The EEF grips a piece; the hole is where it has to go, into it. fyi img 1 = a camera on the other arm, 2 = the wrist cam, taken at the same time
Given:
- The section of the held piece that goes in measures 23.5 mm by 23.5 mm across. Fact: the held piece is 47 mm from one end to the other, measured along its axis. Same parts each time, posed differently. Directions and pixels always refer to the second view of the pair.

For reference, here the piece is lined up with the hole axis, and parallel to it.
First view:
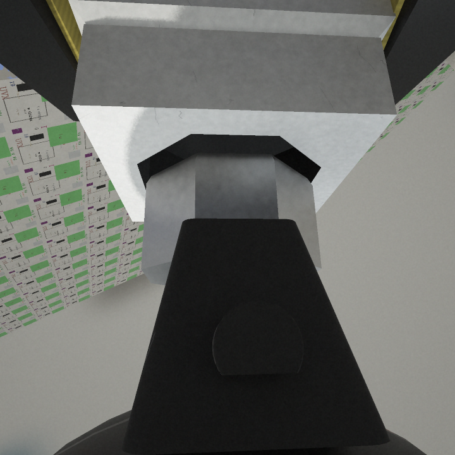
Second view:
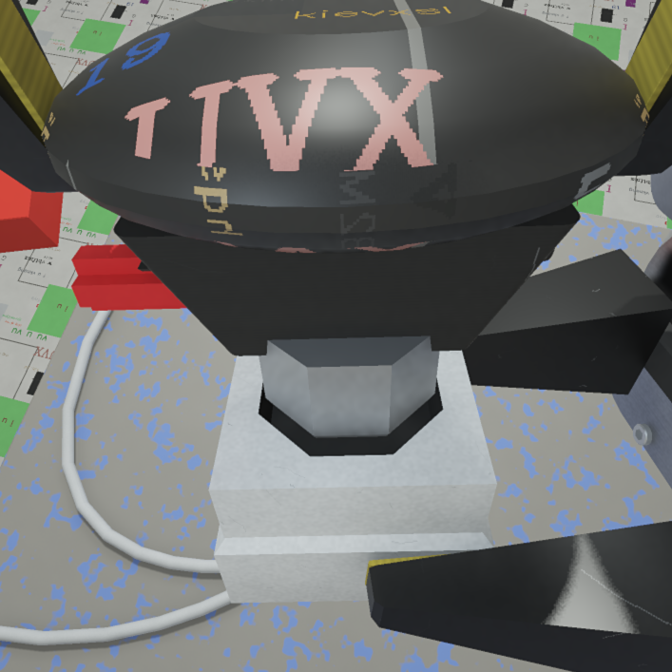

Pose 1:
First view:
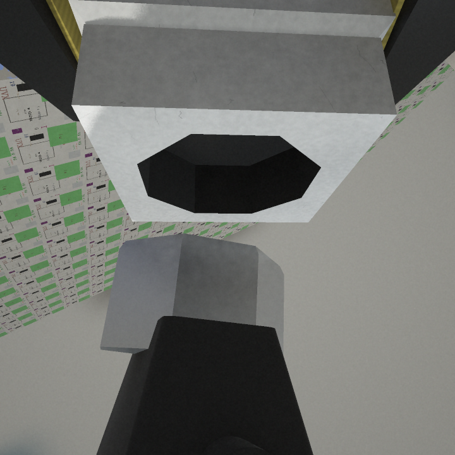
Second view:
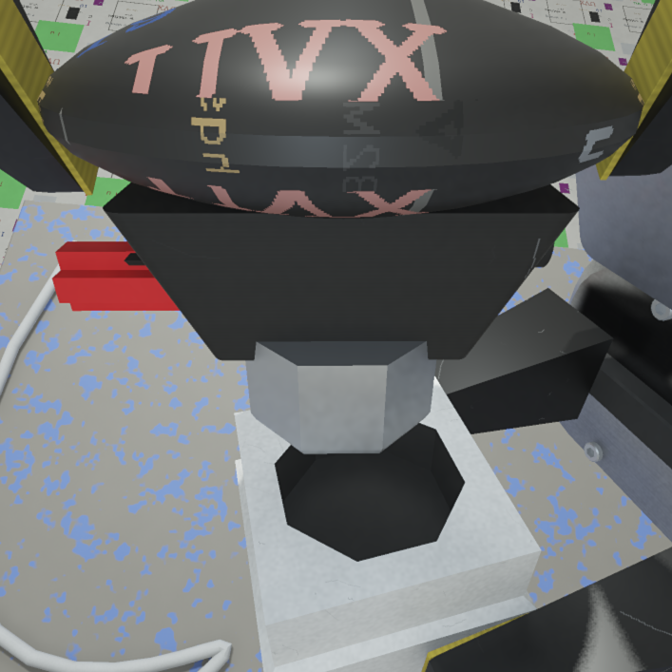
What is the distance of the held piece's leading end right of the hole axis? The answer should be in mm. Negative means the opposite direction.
-3.9
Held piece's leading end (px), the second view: [340, 397]

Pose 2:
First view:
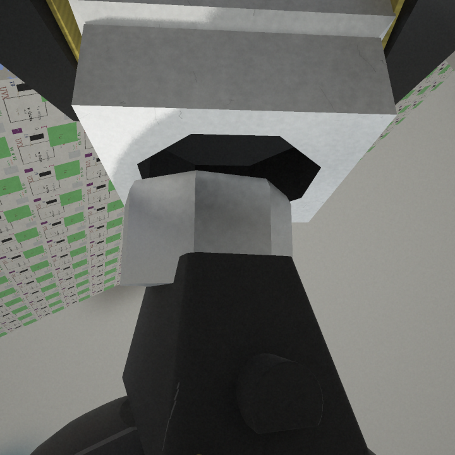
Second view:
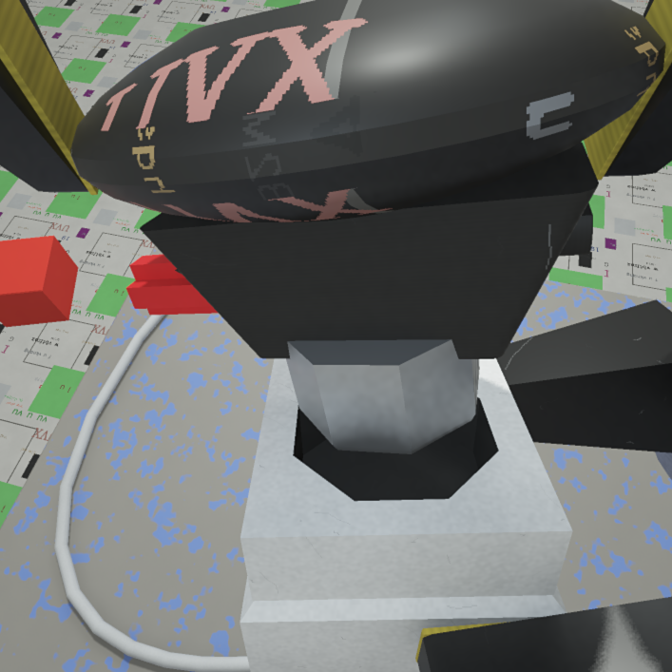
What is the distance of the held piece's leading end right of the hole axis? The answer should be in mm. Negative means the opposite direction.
-0.2
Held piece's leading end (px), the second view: [391, 395]

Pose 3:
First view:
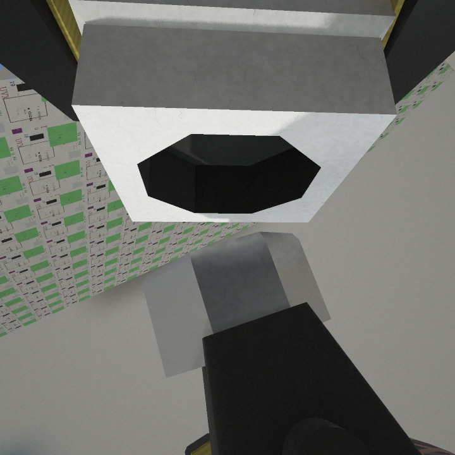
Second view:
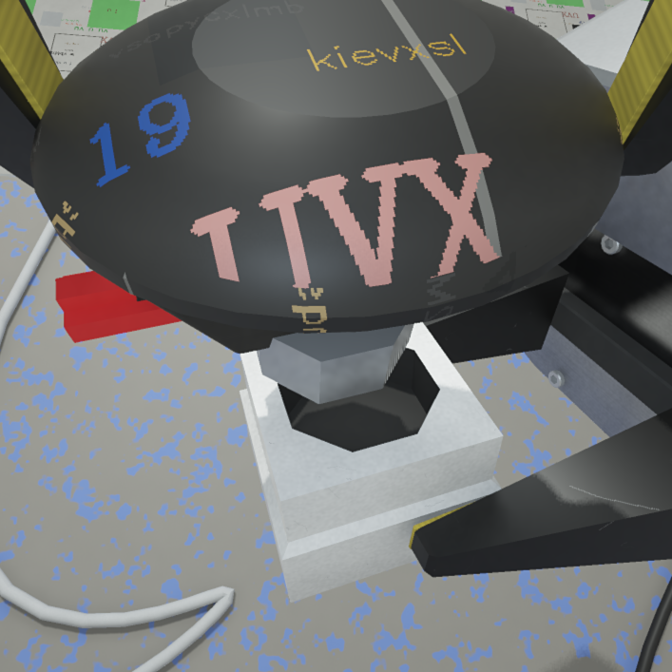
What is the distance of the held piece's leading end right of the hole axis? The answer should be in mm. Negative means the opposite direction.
-4.5
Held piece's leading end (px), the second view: [328, 336]
